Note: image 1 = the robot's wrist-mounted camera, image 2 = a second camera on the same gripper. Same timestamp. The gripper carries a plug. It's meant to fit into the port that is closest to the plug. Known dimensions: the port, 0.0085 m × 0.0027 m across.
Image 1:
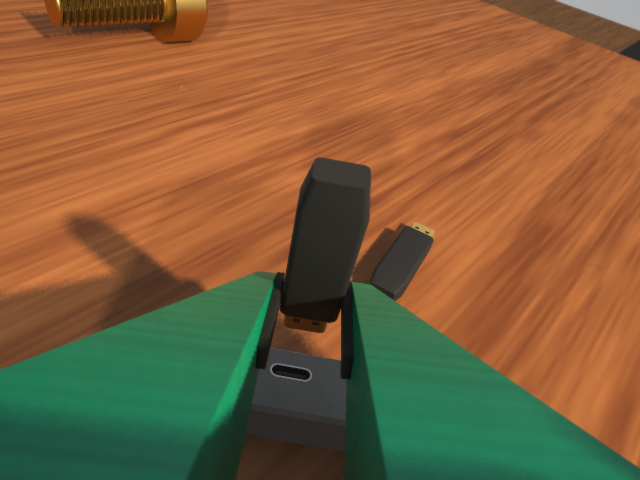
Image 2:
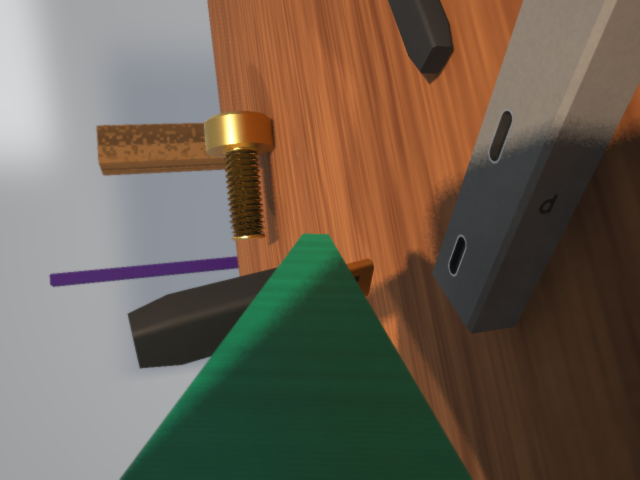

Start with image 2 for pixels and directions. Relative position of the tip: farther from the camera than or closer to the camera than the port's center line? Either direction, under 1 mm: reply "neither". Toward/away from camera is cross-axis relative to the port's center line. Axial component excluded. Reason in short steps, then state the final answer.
Image 2: tip at (368, 277), port at (457, 255)
Image 1: tip at (304, 325), port at (291, 372)
Let g be the gap along the axis, d the offset away from image 2's camera, and s the offset downward in image 2
s ≈ 2.1 mm
In image 2 it looks 15.3 mm out along the axis: 0.86 g + 0.51 d - 0.01 s = 15.3
In image 1 it looks 0.2 mm across the axis (right is positive): -0.78 d - 0.63 s = 0.2
Solving: g = 19.0 mm, d = -2.0 mm
Answer: Closer
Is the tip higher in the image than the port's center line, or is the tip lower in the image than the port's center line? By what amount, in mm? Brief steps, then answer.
Tip at (368, 277), port at (457, 255)
Gap along the axis ≈ 18.9 mm
Pushed straight in, it lands at (464, 266)
Its miss has a component of 11.5 px down in the image
Scale that way ≈ 5.4 px/mm
Offset = 11.5 / 5.4 = 2.1 mm
Answer: 2.1 mm lower
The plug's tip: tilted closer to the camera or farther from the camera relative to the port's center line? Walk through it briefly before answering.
If it were straight, the plug would be seen about 69° from end-on
It's seen about 64° from end-on
Its back end leans 69 - 64 = 5° closer to the camera, so its tip points farther from the camera
Answer: Farther
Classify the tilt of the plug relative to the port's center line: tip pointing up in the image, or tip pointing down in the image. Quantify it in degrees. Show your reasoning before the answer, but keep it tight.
Tip at (368, 277)
30 mm back along its center line: (198, 323)
If it were straight, that would be at (192, 297)
The difference has a component of 26.3 px down in the image
At about 6.46 px/mm, that's 26.3 / 6.46 = 4.1 mm
Its back end leans asin(4.1 / 30) = 8° that way, so its tip points up in the image
Answer: 8 degrees up
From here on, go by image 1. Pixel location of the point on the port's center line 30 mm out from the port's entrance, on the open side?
(317, 274)
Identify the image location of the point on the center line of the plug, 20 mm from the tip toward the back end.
(320, 261)
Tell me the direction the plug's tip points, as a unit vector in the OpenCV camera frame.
[-0.14, 0.66, 0.74]
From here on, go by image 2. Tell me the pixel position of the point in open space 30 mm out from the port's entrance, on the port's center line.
(303, 272)
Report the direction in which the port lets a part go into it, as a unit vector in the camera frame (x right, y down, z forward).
[0.96, -0.08, 0.27]
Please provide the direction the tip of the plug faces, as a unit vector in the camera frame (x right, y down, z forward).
[0.91, -0.21, 0.37]
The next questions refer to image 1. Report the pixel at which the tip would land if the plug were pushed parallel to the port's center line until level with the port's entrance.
(289, 383)
